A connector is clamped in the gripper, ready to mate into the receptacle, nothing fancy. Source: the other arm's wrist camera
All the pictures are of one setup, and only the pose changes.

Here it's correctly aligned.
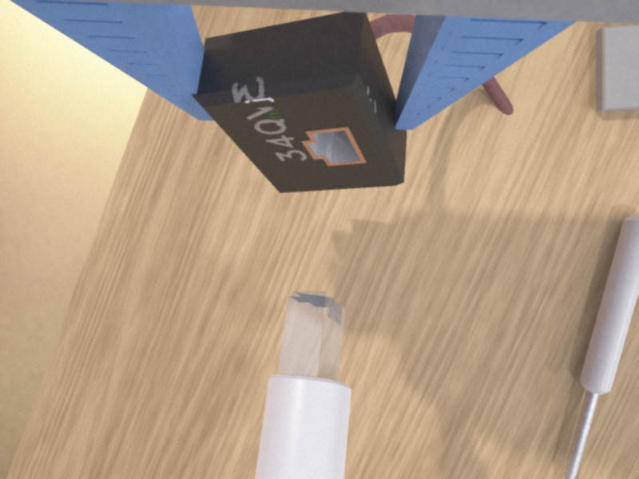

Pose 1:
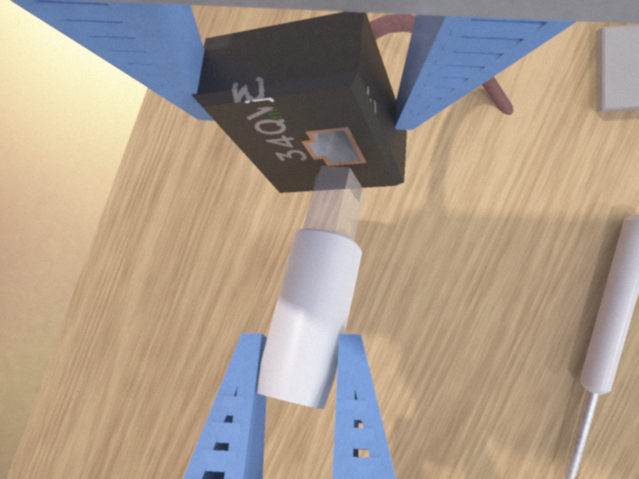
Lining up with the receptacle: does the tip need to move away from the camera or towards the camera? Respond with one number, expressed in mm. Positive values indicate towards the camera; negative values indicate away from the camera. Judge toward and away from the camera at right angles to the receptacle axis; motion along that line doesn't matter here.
6
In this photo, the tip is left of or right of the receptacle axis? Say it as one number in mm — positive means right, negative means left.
2
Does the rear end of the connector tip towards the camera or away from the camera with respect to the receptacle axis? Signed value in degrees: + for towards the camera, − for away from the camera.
-4
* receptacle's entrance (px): (337, 147)

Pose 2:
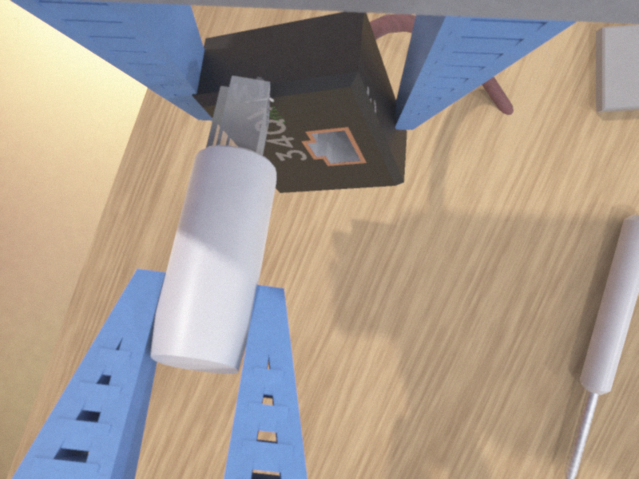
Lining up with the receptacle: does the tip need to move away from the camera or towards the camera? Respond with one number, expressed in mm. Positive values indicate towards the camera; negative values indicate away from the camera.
-14
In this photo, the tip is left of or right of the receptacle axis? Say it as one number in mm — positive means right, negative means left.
-18
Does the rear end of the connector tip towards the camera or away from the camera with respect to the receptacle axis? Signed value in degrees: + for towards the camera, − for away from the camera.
2
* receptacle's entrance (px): (337, 147)

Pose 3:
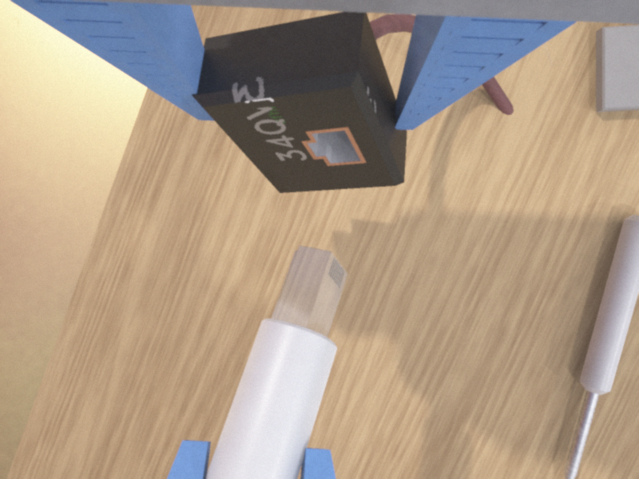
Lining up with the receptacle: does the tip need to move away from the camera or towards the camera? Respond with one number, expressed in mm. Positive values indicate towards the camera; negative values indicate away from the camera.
0
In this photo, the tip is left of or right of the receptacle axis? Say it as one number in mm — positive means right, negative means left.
0
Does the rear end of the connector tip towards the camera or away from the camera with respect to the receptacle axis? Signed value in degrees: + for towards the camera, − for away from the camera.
-2
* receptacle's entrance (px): (337, 147)

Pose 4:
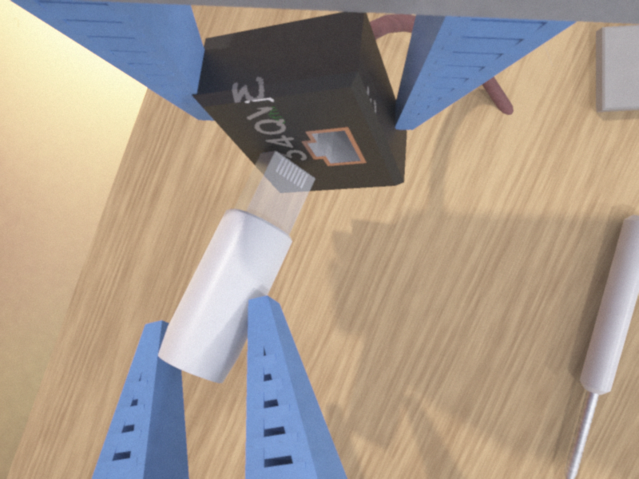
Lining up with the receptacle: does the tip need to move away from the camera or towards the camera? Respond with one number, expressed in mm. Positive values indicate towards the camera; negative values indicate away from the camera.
7
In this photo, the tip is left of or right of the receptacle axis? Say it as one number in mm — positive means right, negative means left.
-10
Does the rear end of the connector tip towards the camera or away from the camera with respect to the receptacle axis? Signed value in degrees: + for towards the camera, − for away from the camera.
-9
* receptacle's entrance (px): (337, 147)

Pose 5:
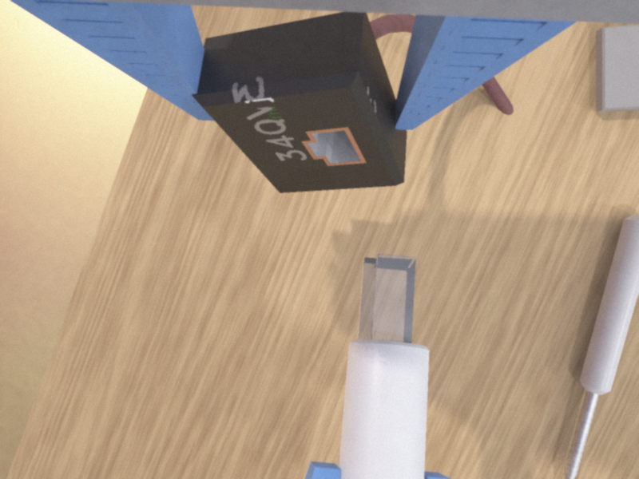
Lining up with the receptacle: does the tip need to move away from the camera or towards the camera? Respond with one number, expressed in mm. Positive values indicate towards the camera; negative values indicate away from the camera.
-4
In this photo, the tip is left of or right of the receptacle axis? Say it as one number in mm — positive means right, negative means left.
13
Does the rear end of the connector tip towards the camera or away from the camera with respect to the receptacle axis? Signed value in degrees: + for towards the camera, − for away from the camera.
-5
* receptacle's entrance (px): (337, 147)

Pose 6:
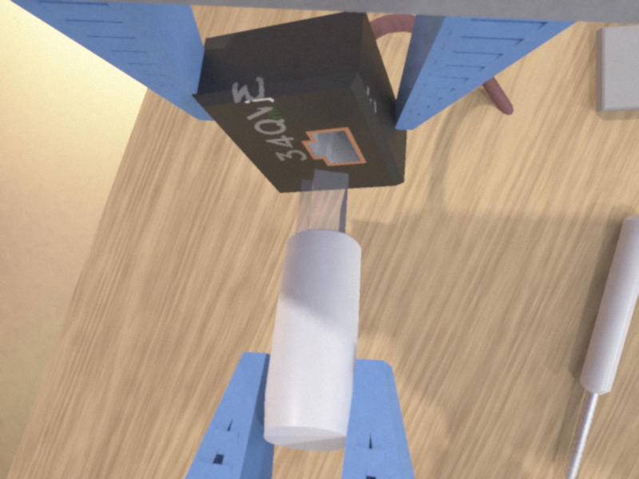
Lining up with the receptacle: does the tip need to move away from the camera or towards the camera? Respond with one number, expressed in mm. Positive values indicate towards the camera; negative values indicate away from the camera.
-2
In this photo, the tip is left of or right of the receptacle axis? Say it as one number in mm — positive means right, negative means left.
-1
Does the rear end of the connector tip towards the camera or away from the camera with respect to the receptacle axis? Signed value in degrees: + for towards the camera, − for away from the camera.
14
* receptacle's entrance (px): (337, 147)

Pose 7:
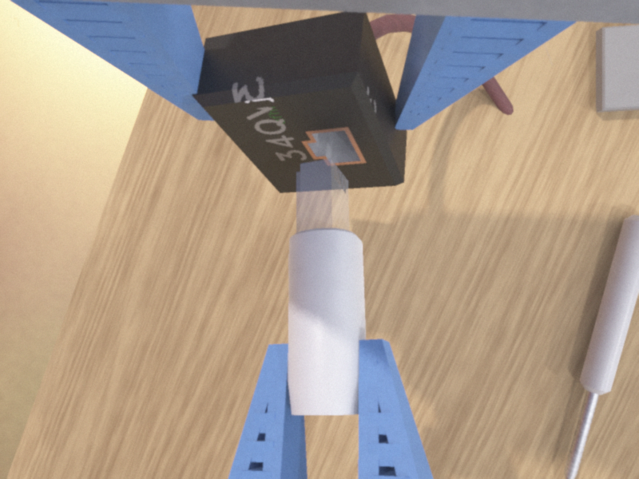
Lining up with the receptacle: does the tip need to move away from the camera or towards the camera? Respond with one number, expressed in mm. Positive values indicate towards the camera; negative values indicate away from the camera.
1
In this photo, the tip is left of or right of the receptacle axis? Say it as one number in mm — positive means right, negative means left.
-2
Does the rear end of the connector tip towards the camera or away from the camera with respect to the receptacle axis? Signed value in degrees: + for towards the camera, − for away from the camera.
-3
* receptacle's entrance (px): (337, 147)
